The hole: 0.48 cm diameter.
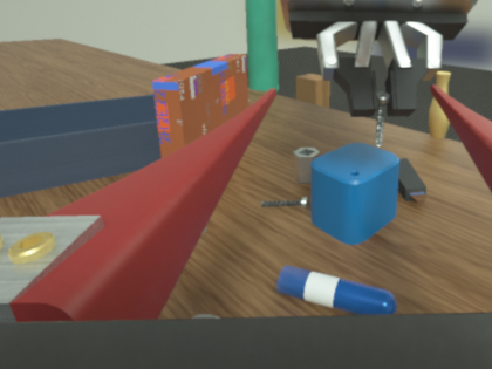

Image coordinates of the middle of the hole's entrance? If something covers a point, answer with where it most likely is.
(354,173)

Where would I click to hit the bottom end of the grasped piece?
(378,144)

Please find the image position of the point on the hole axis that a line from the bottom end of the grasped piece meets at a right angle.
(355,135)

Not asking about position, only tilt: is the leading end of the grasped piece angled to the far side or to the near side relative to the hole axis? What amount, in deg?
11 degrees to the far side

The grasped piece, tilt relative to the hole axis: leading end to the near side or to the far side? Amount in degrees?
11 degrees to the far side

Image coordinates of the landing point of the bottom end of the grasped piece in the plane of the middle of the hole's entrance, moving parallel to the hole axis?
(376,184)

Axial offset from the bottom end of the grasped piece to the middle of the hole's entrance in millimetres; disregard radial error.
23.5 mm

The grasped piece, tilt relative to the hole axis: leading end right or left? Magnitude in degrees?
2 degrees left

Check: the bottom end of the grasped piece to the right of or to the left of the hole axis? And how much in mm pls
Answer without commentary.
12.6 mm right

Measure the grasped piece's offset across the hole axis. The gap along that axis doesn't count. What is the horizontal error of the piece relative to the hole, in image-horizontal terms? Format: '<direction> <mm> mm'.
right 12.6 mm

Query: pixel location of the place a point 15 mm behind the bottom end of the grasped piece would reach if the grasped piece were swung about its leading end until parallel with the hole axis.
(379,118)

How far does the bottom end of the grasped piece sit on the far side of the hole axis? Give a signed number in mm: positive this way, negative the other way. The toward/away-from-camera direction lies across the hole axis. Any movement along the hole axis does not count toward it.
-11.4

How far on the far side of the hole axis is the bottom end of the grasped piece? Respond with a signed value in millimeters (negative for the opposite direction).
-11.4

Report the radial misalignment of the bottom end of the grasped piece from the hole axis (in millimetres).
17.0
